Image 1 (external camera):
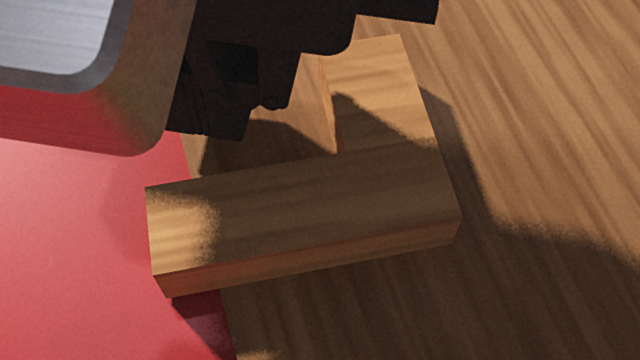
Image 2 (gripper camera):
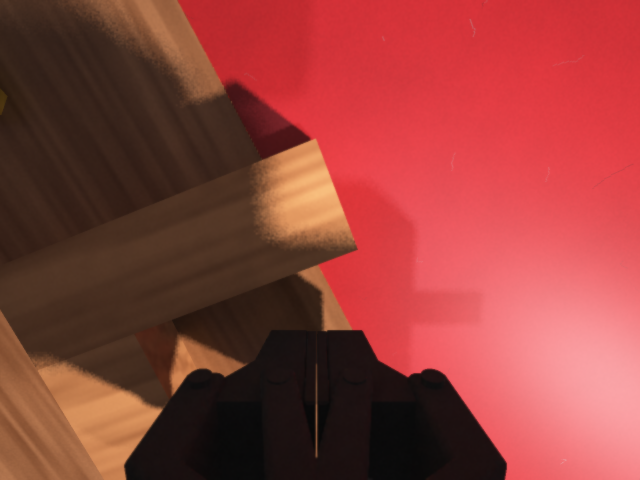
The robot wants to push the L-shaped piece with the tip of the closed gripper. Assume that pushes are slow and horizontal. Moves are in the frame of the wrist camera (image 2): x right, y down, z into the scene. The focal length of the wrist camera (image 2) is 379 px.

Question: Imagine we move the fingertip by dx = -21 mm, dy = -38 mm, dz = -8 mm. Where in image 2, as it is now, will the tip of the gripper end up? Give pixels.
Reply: (231, 224)

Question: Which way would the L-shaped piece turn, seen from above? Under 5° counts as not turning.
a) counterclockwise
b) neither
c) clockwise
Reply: a

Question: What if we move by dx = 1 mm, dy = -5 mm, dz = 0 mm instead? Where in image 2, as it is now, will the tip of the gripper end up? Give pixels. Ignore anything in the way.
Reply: (320, 347)

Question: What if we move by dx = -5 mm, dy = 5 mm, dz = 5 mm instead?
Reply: (297, 380)
